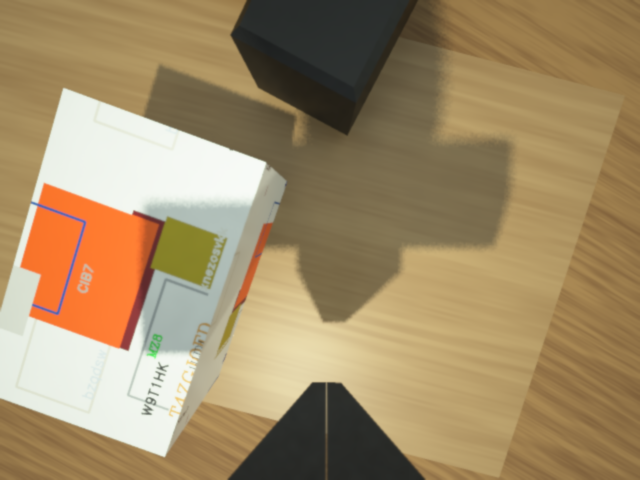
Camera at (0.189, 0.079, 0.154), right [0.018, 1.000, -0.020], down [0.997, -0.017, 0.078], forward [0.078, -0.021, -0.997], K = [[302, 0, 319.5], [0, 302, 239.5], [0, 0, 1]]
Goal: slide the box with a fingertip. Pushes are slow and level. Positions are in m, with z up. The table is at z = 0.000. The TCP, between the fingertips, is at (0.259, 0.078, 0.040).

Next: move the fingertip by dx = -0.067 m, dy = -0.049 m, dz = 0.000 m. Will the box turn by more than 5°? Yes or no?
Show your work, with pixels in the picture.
The push goes from (326, 396) to (196, 228).
In the picture, it goes mostly up.
The center of mass is at (160, 267). Projected to the push's height, it's at (142, 272).
The push's line passes right of the center of mass.
Pushing up, right of the center of mass, turns it counterclockwise.
Answer: Yes

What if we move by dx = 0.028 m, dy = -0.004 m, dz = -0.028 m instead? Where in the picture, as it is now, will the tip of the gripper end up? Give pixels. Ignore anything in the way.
(319, 416)

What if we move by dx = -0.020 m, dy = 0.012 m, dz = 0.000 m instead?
(356, 346)

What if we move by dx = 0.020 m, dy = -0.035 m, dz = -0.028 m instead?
(256, 402)

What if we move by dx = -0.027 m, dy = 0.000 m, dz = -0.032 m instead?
(325, 305)

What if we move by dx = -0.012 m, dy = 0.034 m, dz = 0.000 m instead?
(413, 366)

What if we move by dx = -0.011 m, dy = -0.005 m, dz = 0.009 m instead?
(312, 383)
